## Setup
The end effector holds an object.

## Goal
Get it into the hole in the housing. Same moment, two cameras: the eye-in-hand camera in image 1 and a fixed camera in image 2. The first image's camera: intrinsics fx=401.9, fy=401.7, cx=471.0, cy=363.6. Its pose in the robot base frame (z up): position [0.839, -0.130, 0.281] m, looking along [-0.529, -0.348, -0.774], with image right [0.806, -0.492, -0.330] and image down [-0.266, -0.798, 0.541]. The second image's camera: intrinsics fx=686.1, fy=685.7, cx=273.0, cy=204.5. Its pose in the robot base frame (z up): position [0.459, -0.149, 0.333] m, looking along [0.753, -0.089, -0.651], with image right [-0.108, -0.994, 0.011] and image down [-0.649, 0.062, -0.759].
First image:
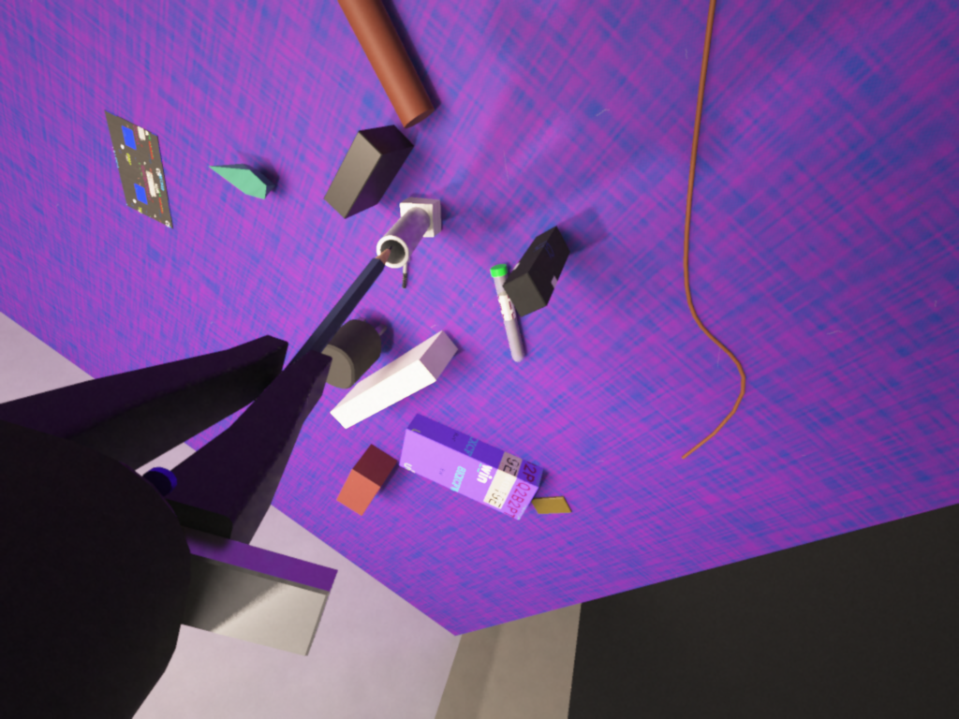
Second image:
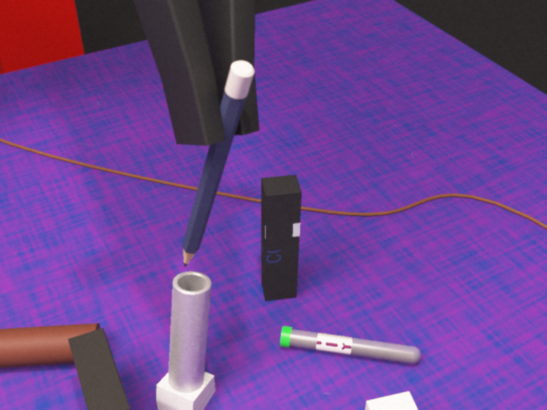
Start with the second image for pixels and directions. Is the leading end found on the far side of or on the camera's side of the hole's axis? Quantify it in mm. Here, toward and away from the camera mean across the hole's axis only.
far side, 4.2 mm

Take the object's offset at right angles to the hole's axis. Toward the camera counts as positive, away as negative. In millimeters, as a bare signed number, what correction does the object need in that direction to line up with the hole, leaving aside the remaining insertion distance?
4.2

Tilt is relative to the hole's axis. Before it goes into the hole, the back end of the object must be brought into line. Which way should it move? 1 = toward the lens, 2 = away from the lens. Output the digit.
2

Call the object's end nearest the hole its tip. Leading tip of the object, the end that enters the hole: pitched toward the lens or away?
Away

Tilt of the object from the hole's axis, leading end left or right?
left

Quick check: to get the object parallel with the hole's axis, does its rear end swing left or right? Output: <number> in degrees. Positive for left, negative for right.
8
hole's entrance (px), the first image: (392, 252)
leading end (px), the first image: (391, 246)
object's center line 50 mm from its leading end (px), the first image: (345, 306)
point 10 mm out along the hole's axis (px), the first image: (388, 258)
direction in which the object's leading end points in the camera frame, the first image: [0.34, -0.75, 0.57]
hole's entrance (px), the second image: (192, 281)
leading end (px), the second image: (185, 266)
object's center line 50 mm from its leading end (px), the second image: (203, 202)
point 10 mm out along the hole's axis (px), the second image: (193, 265)
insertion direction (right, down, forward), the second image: [-0.11, 0.87, 0.48]
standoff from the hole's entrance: 6.3 mm
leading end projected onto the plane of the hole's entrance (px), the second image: (184, 276)
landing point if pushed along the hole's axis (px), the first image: (394, 242)

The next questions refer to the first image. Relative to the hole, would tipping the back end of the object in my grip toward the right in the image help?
Yes

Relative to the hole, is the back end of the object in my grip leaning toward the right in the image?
No
